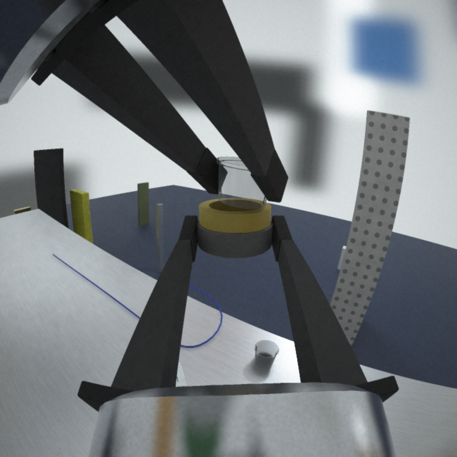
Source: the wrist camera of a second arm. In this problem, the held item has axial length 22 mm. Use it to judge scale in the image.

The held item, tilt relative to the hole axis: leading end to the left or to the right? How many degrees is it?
Left, 7 degrees
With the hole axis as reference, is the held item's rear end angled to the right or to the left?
Right
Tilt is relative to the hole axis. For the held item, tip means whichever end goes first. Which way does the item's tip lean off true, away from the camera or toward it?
Away
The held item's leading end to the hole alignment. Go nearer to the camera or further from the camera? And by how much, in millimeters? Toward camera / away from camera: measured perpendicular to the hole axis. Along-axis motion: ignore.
Unclear from this view: probably between 1.0 mm nearer and 11.0 mm further. A closer look or another angle would help.
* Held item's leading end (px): (242, 200)
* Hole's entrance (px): (235, 204)
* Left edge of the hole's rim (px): (208, 204)
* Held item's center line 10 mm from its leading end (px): (244, 183)
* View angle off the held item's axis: 73 degrees
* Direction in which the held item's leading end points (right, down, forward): [-0.11, 0.91, 0.40]
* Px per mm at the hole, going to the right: 1.7
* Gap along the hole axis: 3.1 mm
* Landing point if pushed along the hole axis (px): (241, 206)
